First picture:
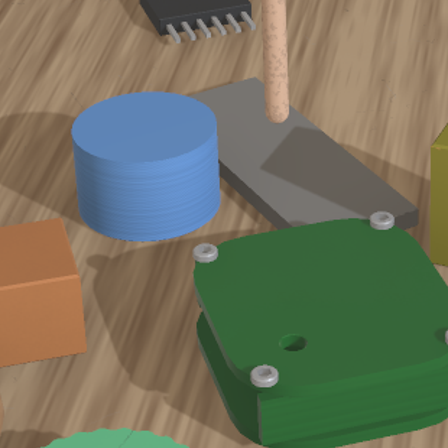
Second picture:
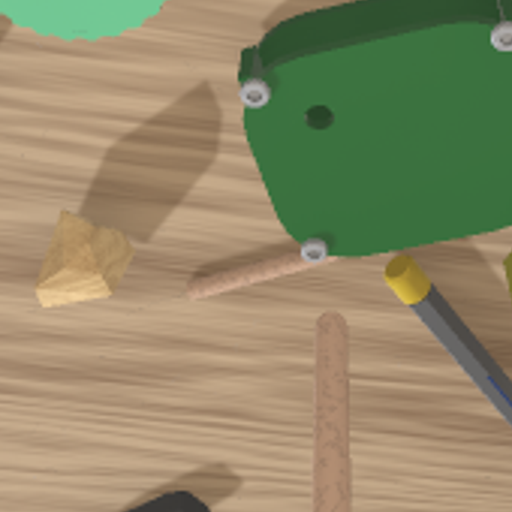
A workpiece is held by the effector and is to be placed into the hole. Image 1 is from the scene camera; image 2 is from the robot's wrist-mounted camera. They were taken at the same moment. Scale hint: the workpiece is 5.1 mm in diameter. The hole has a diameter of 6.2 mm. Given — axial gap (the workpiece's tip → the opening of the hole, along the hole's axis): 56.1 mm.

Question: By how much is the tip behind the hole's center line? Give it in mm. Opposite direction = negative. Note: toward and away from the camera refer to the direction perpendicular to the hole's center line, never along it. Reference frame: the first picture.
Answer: +2.5
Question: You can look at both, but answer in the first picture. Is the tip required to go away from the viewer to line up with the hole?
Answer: no
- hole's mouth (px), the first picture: (293, 342)
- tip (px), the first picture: (277, 121)
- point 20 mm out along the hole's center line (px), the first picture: (290, 268)
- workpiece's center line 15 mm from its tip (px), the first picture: (275, 59)
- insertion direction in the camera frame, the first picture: [0.04, 0.89, 0.46]
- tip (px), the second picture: (331, 315)
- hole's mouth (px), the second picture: (319, 117)
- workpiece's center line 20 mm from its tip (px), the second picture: (331, 426)
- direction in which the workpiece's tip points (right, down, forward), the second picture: [0.00, -0.53, 0.85]
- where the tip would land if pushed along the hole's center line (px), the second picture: (331, 110)
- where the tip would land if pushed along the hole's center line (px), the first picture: (284, 336)
